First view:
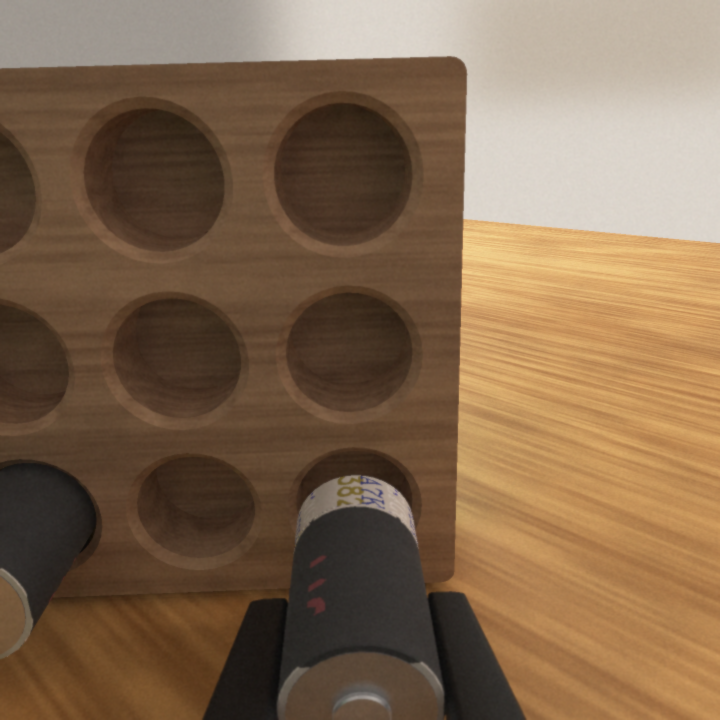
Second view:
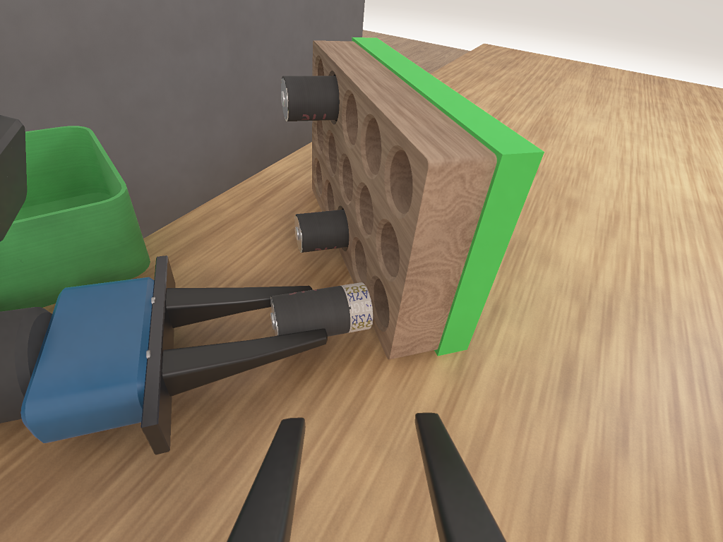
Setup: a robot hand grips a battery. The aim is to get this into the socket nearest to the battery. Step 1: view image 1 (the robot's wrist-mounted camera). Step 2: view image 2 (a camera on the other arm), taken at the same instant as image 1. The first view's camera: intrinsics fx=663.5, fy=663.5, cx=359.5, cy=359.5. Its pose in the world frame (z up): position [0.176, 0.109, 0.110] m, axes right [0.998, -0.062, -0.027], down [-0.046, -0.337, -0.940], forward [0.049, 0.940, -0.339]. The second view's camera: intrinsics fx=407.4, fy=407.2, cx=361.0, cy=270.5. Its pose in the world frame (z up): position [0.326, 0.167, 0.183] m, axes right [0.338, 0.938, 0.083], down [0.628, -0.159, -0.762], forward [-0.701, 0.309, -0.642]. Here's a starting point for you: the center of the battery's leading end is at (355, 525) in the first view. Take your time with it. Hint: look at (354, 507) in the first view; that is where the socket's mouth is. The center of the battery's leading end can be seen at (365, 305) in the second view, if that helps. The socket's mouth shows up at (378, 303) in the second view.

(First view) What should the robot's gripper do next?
It's lined up and straight, so guide it straight in.
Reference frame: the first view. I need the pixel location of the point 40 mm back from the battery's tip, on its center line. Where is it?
(359, 662)
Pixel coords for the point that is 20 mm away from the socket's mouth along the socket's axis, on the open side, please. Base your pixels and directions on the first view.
(356, 560)
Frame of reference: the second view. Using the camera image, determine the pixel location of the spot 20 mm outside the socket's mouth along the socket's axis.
(344, 309)
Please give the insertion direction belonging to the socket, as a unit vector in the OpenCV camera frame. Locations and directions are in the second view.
[0.95, -0.14, 0.28]
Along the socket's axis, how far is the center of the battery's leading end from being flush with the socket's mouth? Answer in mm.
7.8 mm
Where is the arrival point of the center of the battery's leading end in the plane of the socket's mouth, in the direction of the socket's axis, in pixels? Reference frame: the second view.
(378, 303)
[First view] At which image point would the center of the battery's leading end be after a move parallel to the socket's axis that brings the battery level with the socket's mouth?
(354, 506)
